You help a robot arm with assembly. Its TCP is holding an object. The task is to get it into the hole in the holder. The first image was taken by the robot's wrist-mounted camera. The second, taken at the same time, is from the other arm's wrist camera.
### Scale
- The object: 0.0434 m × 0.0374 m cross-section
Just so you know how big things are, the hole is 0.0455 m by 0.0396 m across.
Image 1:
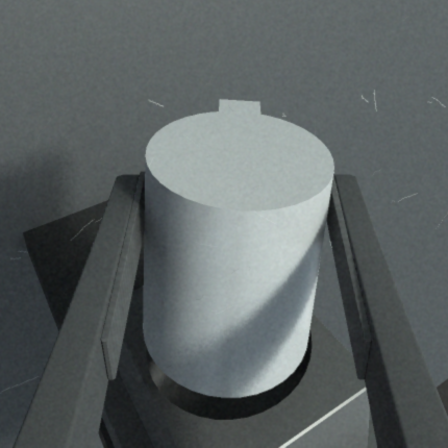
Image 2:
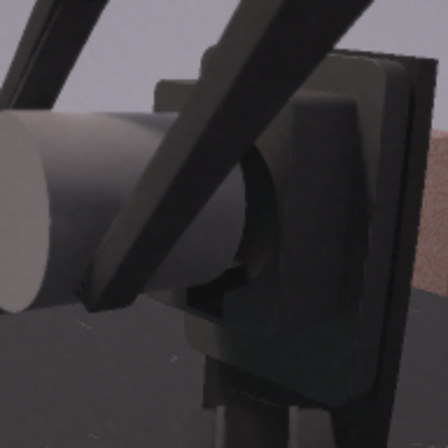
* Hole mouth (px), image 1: [229, 338]
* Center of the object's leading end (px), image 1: [226, 321]
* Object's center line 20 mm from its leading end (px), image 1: [232, 250]
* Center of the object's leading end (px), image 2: [187, 199]
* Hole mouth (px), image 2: [210, 206]
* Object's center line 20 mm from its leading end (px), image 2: [110, 204]
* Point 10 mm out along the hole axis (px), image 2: [179, 211]
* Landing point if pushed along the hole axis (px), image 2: [217, 195]
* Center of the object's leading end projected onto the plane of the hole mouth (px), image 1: [228, 351]

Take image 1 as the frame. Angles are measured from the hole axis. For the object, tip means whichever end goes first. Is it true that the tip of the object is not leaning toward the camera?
No

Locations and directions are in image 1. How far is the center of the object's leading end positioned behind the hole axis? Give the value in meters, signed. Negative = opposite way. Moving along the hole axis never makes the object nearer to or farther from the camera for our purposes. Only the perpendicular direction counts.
-0.003

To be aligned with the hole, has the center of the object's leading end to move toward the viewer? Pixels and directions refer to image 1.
No

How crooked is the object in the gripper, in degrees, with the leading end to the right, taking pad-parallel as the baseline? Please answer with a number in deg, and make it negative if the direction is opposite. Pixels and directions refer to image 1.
-4

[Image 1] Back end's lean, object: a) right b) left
a

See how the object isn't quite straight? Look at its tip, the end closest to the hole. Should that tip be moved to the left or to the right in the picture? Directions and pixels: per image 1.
Right

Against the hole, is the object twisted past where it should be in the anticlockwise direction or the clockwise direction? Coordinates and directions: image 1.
clockwise

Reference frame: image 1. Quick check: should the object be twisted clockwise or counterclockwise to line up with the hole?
counterclockwise

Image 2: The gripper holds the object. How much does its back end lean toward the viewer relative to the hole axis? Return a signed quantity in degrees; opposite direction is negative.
-6

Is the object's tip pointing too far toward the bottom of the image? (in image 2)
Yes
